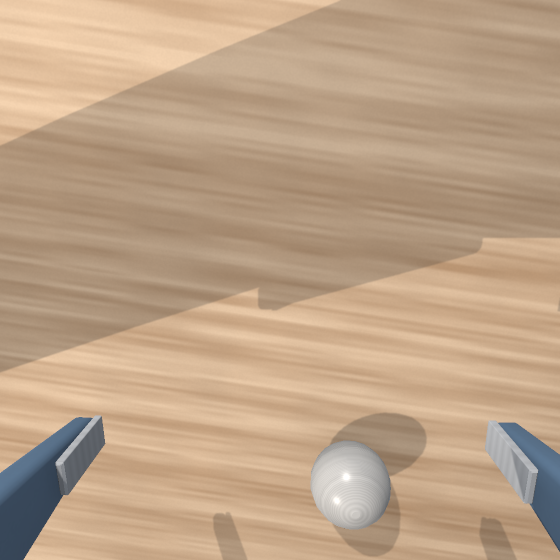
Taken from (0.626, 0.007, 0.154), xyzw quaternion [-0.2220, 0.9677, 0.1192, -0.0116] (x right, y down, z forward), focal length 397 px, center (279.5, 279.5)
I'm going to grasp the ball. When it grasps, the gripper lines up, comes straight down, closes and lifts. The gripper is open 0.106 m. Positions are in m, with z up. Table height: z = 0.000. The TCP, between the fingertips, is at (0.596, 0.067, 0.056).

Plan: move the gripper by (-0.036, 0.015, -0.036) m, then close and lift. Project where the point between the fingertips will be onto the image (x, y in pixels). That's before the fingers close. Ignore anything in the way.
(358, 442)

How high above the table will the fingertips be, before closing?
0.020 m

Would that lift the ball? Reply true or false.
false
